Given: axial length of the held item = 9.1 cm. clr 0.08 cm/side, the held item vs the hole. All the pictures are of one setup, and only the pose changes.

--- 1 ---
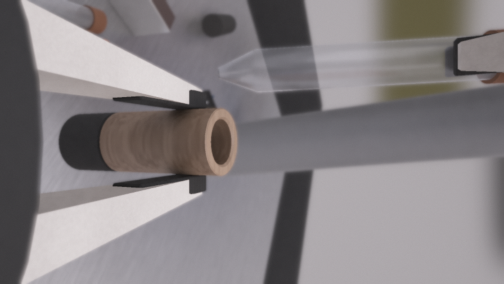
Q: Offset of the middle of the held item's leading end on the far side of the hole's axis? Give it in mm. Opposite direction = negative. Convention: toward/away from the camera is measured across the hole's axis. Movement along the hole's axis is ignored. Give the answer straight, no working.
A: -2.1

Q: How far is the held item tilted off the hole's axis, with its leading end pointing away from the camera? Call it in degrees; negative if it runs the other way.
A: -20

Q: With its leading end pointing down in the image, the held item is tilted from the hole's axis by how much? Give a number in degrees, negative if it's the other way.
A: 1

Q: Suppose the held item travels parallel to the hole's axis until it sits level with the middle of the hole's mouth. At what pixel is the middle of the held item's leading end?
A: (216, 73)

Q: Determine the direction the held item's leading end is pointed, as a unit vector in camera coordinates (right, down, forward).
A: [-1.00, 0.05, 0.06]

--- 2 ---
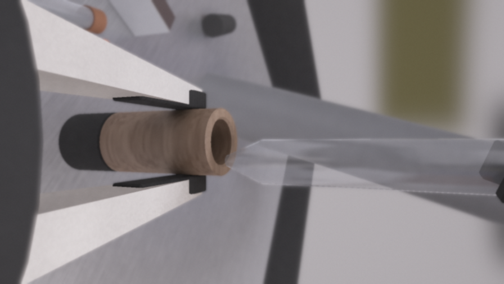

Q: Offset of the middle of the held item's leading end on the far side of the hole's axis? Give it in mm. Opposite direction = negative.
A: -4.4

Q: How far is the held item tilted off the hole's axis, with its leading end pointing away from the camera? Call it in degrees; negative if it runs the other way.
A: 0

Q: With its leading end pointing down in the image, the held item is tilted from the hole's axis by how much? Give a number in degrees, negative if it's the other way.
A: 0

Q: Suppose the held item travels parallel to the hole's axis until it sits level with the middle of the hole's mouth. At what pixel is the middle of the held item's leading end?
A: (216, 160)

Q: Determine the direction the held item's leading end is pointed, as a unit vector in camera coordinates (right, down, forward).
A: [-0.92, 0.00, 0.39]

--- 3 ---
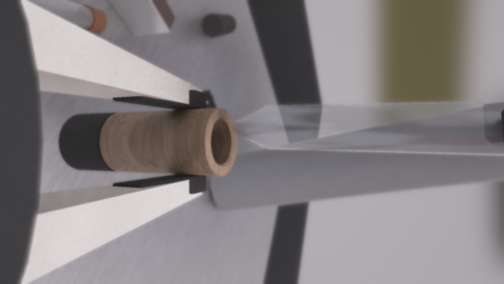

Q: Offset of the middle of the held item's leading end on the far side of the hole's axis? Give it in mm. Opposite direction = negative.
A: -0.3

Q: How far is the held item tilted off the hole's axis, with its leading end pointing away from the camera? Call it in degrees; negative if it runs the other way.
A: 0

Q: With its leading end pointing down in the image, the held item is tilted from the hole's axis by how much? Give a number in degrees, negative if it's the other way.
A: -1

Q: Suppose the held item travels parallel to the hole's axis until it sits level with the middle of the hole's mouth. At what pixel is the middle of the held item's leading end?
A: (222, 127)

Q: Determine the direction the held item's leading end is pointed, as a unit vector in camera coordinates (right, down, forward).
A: [-0.92, -0.02, 0.39]

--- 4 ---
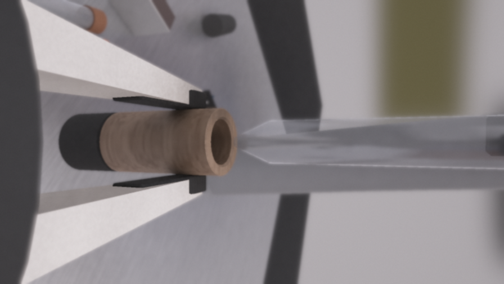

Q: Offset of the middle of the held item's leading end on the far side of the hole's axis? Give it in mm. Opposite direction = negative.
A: 0.0

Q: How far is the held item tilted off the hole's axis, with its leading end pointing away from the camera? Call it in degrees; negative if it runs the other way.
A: 0

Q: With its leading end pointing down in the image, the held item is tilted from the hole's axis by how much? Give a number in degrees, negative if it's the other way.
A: 0

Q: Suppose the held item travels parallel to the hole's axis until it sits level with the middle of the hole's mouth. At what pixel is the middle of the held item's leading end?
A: (223, 142)

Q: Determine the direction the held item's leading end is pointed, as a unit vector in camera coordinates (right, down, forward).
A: [-0.92, 0.00, 0.39]

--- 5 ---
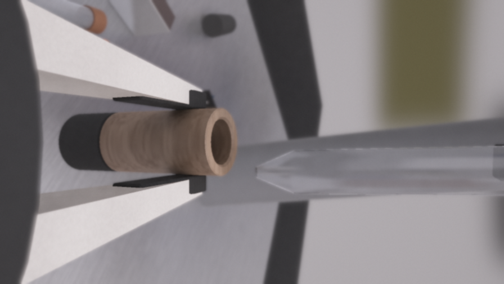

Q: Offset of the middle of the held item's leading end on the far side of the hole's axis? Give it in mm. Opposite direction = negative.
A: -0.3

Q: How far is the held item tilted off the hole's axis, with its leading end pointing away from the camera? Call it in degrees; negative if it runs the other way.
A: -10

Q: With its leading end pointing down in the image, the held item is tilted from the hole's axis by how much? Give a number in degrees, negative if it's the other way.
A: 2

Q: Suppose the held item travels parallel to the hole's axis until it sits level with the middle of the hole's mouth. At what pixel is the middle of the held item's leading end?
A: (222, 170)

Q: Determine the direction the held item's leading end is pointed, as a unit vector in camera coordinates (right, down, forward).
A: [-0.97, 0.02, 0.22]

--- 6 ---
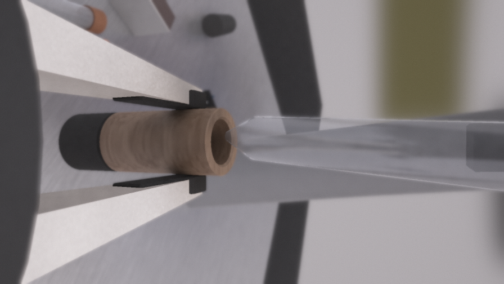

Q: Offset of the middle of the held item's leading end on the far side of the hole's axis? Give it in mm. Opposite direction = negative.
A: -0.3

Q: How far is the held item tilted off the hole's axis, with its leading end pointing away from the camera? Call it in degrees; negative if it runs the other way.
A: 17

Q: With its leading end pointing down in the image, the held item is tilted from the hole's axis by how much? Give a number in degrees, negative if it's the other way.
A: -3

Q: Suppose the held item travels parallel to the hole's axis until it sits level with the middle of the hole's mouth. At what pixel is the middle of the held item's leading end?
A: (222, 136)

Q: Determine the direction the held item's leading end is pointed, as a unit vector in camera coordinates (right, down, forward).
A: [-0.76, -0.06, 0.65]
